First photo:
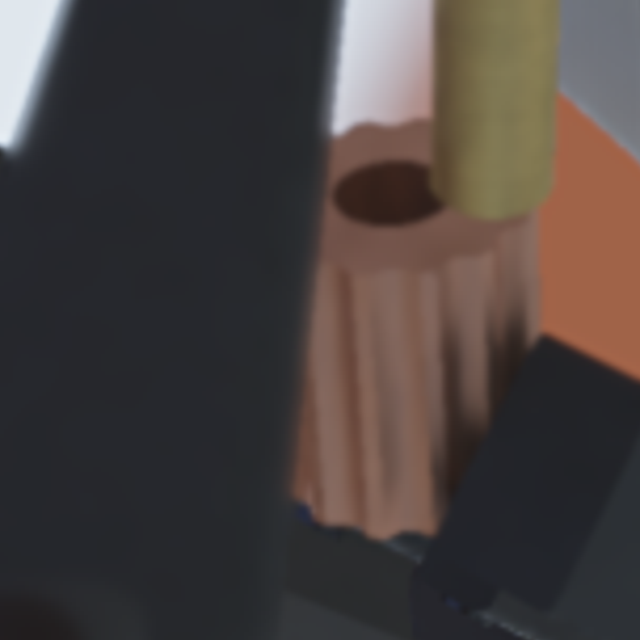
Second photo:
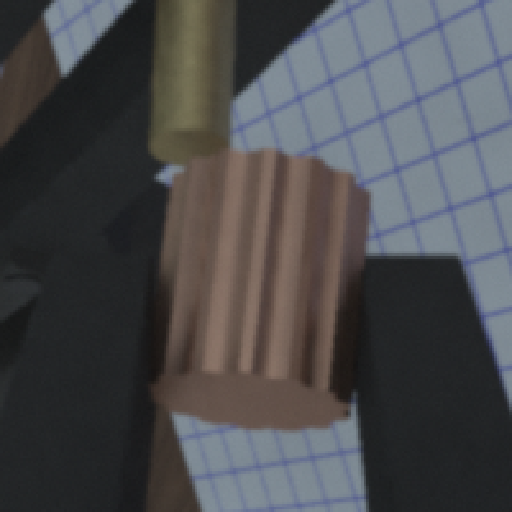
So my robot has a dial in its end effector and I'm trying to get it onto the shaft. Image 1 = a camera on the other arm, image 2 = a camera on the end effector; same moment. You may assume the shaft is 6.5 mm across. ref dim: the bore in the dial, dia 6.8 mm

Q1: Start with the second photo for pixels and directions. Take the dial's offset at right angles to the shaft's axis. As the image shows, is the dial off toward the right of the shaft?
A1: Yes
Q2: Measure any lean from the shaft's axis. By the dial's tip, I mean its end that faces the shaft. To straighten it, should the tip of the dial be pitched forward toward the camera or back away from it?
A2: The tip should be pitched back away from the camera.
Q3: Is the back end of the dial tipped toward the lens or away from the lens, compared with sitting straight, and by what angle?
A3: Away from the lens, 2°
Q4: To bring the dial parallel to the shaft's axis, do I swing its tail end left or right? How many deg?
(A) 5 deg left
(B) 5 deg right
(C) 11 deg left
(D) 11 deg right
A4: B
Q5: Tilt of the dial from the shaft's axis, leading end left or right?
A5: Right
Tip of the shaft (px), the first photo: (492, 180)
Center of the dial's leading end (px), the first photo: (392, 192)
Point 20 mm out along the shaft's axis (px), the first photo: (485, 461)
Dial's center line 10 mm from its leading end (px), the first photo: (401, 342)
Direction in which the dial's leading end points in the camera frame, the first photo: [-0.03, -0.91, -0.41]
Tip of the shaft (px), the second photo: (190, 149)
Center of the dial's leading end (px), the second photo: (271, 194)
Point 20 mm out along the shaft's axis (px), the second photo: (181, 386)
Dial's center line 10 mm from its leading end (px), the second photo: (258, 313)
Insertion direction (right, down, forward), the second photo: [0.02, -0.96, 0.29]
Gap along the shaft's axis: 3.8 mm
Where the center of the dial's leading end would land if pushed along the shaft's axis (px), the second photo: (272, 150)
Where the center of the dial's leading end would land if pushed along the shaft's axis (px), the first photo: (392, 136)
